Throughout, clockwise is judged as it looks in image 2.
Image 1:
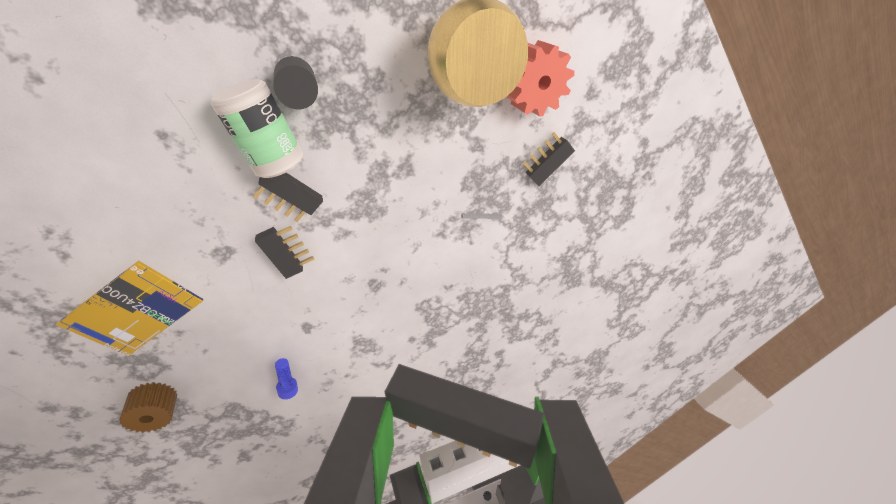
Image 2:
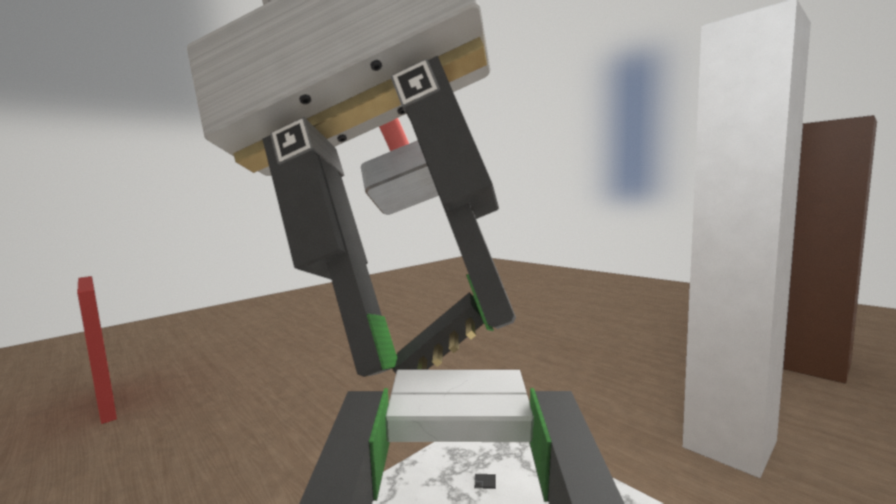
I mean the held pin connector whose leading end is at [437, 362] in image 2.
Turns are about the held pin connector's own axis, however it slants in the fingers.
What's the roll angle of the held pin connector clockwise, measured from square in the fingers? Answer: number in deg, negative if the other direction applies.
-19.2

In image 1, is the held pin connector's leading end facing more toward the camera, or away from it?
away

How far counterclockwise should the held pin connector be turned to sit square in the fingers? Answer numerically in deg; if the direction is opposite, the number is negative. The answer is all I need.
-19.2
